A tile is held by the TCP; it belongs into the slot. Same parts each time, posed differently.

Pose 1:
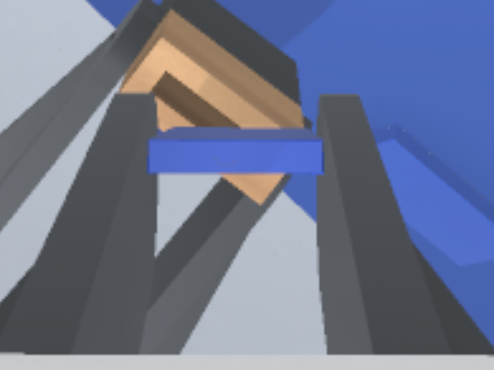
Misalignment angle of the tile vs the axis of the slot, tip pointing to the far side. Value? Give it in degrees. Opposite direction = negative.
16
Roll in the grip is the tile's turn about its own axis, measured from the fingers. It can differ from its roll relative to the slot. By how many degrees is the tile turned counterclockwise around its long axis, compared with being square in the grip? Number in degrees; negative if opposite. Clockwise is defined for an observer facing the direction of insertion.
0
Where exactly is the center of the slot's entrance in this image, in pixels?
(211, 121)
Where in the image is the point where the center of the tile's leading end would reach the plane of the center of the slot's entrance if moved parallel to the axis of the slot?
(240, 135)

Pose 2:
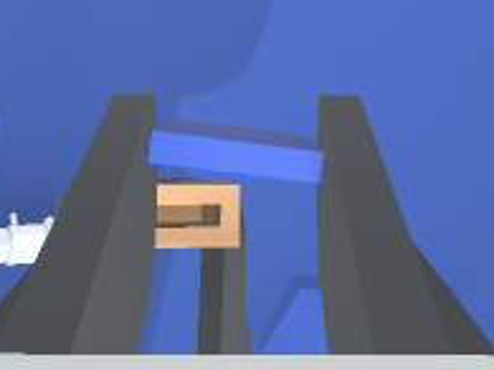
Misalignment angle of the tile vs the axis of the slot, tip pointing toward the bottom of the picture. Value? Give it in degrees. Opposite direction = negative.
-2
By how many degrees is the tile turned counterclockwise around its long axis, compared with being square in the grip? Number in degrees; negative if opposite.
-7
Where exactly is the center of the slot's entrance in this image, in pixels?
(168, 216)
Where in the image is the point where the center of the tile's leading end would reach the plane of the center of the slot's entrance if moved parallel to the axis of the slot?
(173, 141)

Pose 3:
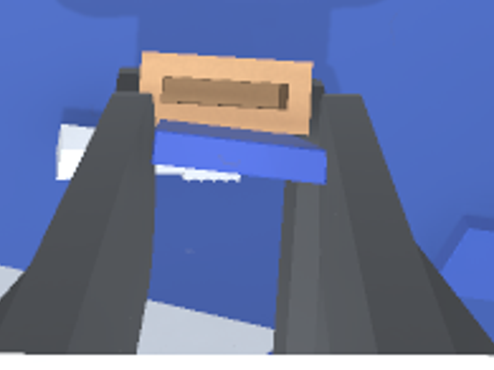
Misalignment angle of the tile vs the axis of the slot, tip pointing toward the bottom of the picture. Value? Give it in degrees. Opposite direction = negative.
0
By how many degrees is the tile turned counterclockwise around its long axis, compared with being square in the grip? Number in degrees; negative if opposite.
-6
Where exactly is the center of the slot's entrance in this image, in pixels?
(225, 93)
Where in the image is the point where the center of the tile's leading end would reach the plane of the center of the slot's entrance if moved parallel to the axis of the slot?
(221, 136)

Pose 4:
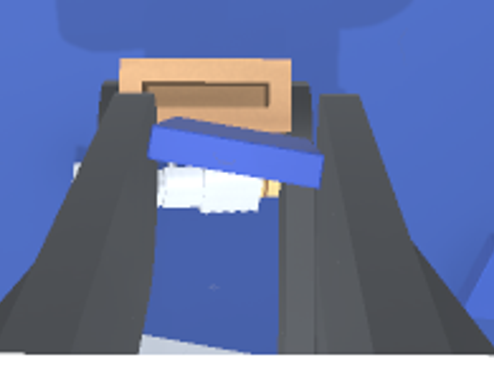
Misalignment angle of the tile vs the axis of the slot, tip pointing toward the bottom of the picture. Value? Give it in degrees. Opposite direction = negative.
-2
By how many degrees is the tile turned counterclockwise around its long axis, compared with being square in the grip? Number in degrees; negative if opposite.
-9
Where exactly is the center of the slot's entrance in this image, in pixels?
(205, 94)
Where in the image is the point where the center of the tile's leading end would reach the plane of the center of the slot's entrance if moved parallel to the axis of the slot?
(238, 140)

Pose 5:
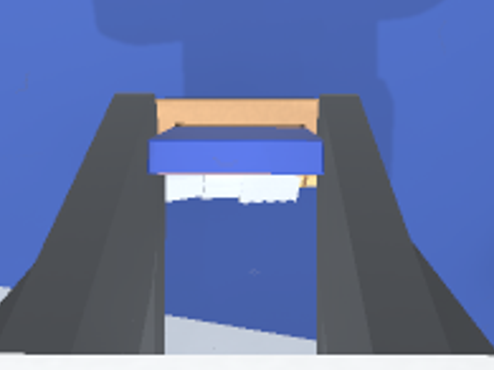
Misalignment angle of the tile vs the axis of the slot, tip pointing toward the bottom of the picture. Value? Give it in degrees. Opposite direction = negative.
0
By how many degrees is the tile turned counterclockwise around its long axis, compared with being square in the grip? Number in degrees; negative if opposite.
0
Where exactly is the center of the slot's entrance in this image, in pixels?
(239, 137)
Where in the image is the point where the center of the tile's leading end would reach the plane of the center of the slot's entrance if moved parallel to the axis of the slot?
(240, 138)

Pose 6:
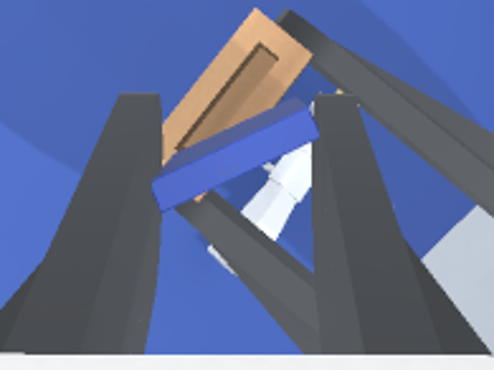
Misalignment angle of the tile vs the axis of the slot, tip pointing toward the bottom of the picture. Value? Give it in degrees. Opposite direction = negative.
-2
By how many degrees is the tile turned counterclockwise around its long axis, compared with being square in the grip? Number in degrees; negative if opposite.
25
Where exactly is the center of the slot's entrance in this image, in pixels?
(227, 103)
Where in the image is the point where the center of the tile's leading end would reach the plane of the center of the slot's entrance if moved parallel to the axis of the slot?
(240, 136)

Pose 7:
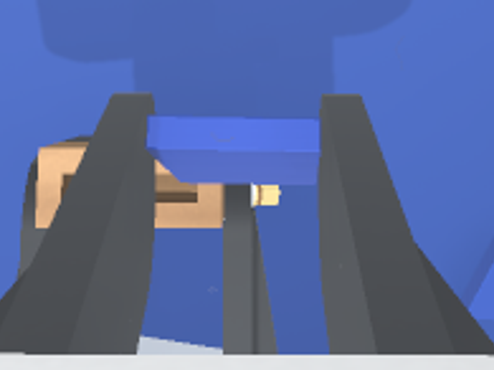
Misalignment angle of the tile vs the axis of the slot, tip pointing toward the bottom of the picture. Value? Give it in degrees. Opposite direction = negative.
9
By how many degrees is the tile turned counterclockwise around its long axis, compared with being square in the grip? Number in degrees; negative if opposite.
-1
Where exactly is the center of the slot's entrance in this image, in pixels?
(129, 188)
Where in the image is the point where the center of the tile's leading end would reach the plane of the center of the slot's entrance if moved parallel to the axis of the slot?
(248, 170)

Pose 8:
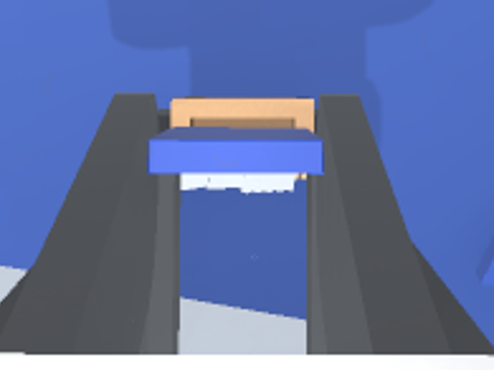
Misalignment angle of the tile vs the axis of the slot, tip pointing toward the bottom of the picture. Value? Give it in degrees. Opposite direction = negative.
0
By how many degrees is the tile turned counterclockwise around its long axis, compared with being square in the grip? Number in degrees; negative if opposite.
0
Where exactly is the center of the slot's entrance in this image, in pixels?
(242, 129)
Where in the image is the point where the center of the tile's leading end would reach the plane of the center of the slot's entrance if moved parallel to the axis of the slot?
(242, 129)
